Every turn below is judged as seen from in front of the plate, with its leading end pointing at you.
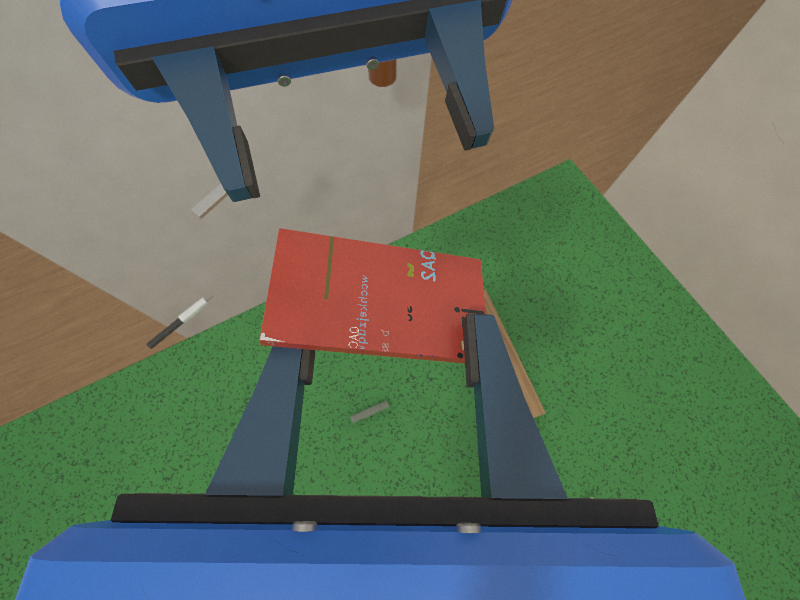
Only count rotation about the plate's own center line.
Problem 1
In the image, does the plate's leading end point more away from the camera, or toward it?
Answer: away
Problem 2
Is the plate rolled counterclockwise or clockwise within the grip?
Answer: counterclockwise
